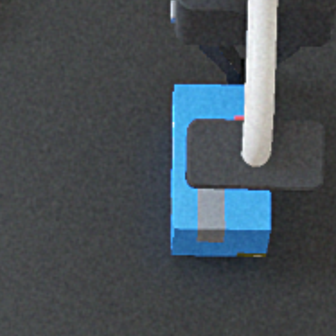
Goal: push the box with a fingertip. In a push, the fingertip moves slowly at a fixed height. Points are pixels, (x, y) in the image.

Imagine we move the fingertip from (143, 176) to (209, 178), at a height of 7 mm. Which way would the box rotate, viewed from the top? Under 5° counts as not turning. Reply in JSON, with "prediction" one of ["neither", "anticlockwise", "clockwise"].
{"prediction": "neither"}
